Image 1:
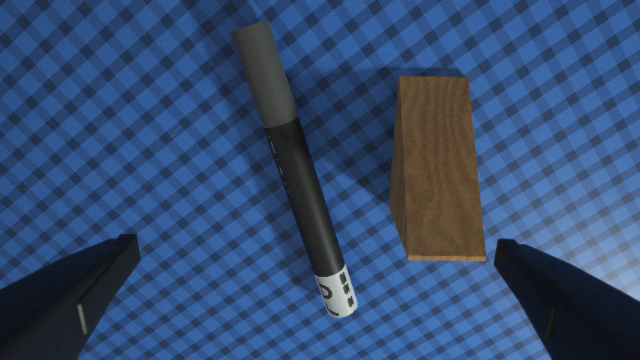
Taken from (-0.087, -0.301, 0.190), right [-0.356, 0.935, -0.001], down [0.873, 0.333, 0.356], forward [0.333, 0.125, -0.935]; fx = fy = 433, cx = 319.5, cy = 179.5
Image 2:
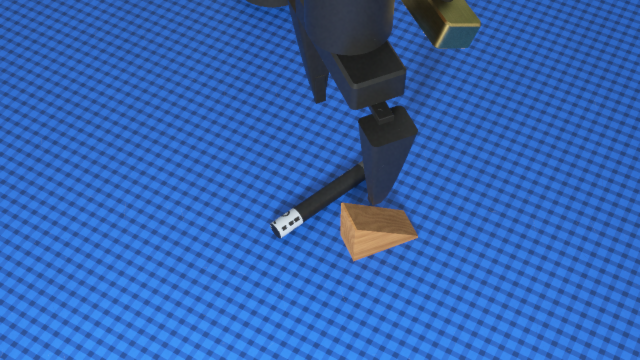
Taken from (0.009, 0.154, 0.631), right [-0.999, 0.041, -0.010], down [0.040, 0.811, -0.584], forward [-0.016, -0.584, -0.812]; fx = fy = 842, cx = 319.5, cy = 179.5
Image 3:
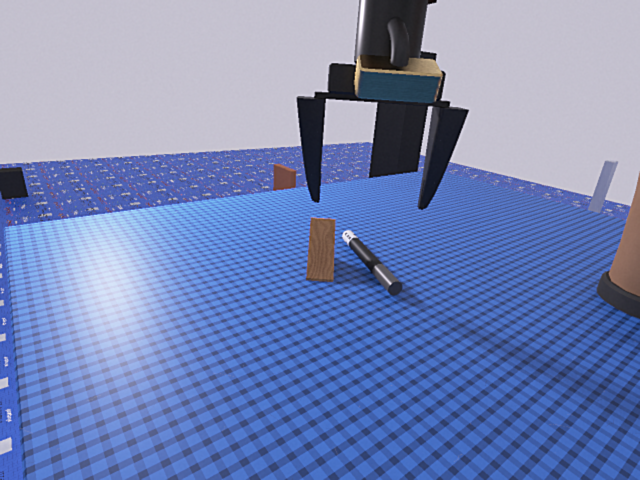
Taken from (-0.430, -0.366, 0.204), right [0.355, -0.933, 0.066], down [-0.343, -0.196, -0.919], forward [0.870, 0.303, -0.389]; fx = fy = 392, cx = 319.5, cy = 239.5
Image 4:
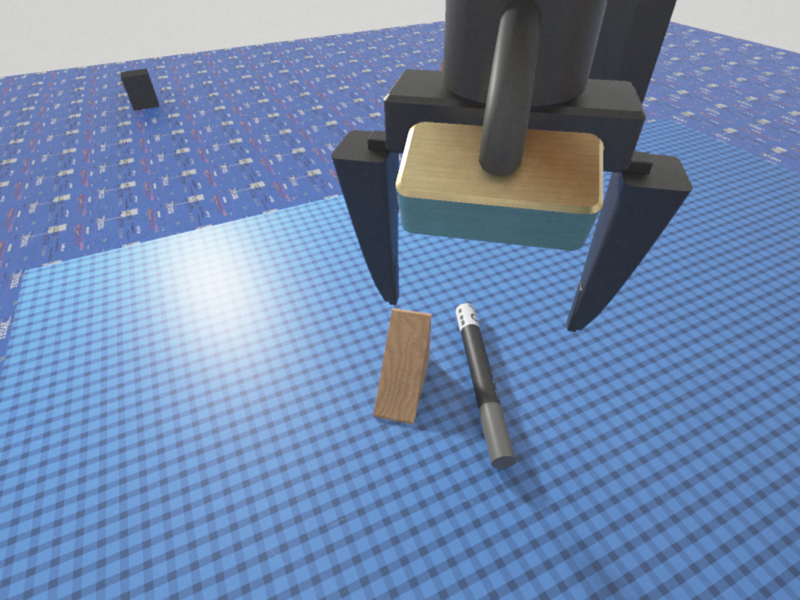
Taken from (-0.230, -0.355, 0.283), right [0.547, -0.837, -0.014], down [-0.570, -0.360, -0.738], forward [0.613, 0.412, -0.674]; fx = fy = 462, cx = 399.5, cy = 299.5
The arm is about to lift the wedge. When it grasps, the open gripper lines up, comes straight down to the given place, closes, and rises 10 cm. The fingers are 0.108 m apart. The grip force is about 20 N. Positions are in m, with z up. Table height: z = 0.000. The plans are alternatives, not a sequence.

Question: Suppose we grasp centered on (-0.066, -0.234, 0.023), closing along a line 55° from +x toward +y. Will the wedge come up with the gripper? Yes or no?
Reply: No

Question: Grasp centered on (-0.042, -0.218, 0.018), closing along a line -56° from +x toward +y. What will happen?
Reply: It's held firmly, and lifts cleanly.

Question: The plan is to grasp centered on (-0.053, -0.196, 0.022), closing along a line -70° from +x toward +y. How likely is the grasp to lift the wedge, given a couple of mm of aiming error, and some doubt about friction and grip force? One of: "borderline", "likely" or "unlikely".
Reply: borderline

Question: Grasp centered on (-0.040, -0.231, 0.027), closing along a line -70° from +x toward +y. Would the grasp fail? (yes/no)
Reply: no

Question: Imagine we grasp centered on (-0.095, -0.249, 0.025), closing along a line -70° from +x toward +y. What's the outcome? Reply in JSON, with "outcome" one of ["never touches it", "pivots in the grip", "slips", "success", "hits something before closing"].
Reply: {"outcome": "never touches it"}

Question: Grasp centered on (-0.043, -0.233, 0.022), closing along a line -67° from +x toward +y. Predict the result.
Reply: It's held firmly, and lifts cleanly.

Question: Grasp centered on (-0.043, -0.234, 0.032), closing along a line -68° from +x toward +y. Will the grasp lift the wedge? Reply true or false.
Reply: true

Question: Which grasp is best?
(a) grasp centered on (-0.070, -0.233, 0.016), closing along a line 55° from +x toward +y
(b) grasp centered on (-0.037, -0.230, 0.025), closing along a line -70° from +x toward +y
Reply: (b)
